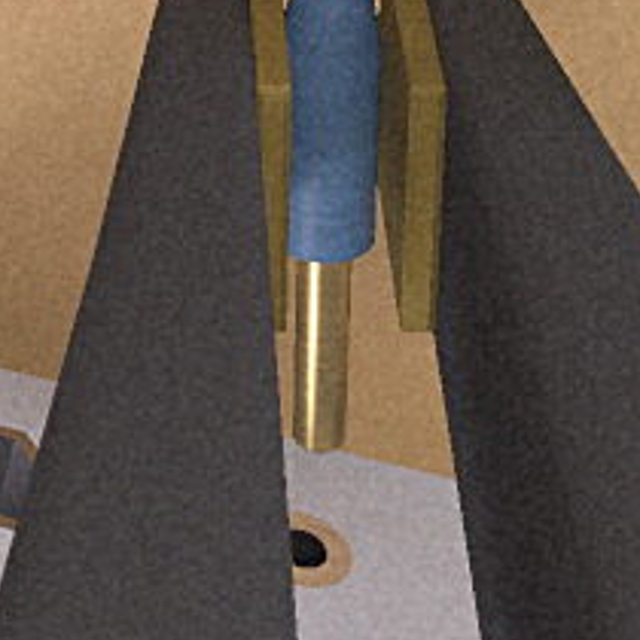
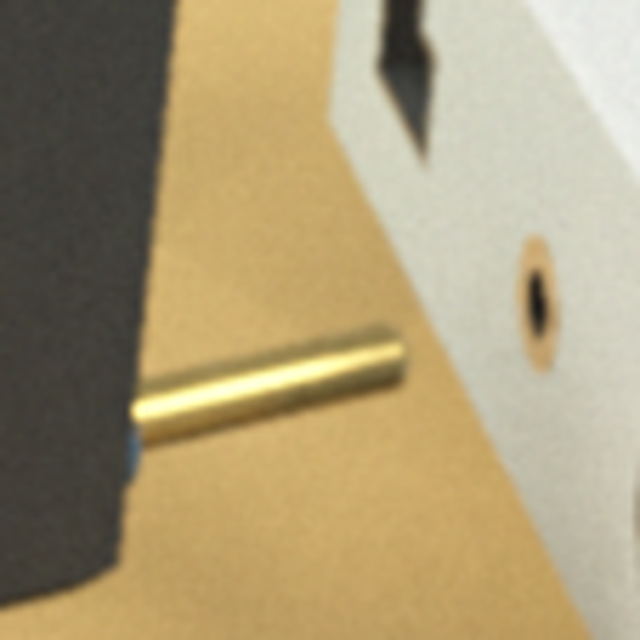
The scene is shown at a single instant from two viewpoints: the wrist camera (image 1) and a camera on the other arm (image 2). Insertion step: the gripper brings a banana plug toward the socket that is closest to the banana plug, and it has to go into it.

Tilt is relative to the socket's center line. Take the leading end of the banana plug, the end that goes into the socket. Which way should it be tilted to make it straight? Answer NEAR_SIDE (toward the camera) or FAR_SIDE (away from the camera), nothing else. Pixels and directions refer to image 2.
NEAR_SIDE
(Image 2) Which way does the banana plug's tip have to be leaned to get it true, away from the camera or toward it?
Toward
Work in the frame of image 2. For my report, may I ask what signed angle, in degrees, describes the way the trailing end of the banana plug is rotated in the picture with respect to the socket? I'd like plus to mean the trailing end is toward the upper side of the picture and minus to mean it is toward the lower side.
-8°
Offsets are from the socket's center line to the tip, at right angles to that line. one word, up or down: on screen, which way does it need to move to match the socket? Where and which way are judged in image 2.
up
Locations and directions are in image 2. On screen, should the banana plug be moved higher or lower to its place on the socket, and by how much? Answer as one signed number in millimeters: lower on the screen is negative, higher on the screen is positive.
+2 mm
